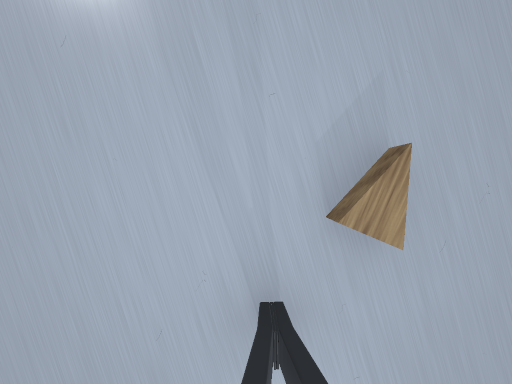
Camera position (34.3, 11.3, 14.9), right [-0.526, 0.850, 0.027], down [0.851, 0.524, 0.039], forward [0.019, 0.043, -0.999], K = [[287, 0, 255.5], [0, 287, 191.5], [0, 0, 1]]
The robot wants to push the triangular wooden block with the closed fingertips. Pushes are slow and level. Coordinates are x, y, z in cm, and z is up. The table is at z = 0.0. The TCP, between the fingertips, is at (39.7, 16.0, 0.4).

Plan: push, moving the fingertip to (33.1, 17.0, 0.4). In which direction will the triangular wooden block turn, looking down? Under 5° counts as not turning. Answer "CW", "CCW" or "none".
none

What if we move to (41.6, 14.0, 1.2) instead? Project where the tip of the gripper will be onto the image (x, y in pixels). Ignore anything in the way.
(217, 338)

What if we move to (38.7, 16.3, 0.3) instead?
(286, 304)

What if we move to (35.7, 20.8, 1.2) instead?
(398, 307)

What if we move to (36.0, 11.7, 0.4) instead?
(237, 214)

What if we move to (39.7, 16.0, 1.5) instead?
(273, 328)

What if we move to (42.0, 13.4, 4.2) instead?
(189, 380)
